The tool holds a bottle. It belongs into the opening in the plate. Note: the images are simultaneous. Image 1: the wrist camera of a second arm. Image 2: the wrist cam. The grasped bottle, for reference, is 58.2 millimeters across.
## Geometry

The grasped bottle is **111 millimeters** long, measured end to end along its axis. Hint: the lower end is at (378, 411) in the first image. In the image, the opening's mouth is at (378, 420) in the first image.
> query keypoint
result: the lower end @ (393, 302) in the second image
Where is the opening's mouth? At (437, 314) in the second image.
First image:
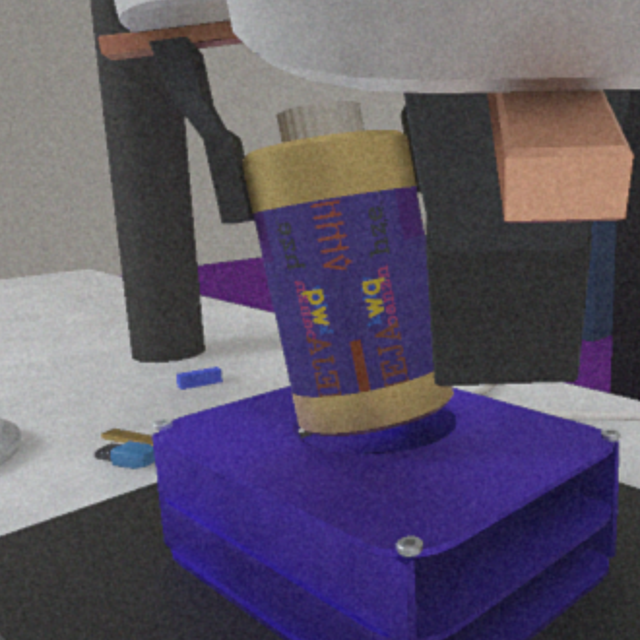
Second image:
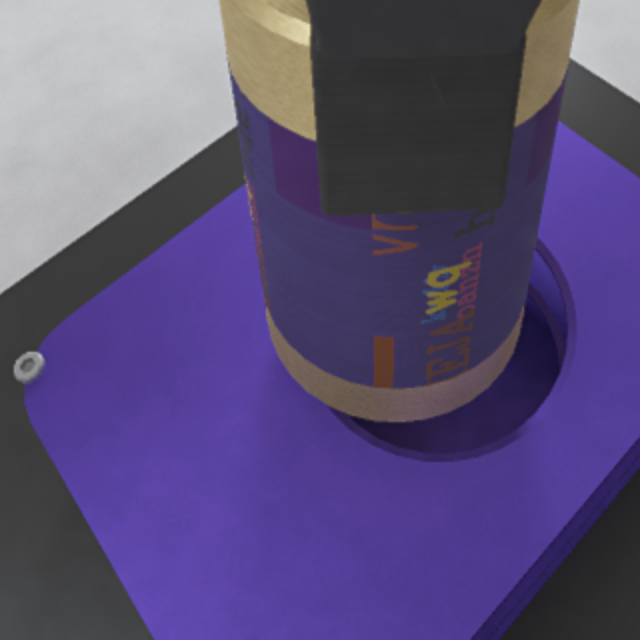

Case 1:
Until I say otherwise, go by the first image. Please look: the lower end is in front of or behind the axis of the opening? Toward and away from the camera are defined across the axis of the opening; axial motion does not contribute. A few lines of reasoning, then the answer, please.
The first image: lower end at (378, 411), opening at (378, 420)
The second image: lower end at (393, 302), opening at (437, 314)
Let g be the gap along the axis, d the offset away from the first image's camera, and s the offset to the right in the first image
s ≈ -0.1 mm
In the first image it looks 3.5 mm out along the axis: 0.94 g + 0.35 d = 3.5
In the second image it looks -9.7 mm across the axis (right is positive): 1.0 d - 0.01 s = -9.7
Solving: g = 7.3 mm, d = -9.7 mm
Final answer: in front
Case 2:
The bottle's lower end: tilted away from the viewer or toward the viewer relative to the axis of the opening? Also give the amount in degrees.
toward, 5°
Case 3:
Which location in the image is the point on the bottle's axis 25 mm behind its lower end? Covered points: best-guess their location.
(365, 346)
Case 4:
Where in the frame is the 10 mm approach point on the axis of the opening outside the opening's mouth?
(377, 396)
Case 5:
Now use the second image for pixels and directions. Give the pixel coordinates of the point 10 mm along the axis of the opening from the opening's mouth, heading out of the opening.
(435, 295)
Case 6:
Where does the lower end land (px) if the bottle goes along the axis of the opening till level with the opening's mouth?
(396, 316)
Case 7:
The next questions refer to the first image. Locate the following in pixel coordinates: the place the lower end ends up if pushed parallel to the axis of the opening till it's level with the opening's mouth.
(378, 429)
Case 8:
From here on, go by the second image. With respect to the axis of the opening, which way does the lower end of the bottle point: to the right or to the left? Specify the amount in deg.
left, 6°
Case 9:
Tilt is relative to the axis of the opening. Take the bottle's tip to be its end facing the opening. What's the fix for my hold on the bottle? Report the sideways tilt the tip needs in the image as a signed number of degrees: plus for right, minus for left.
6°
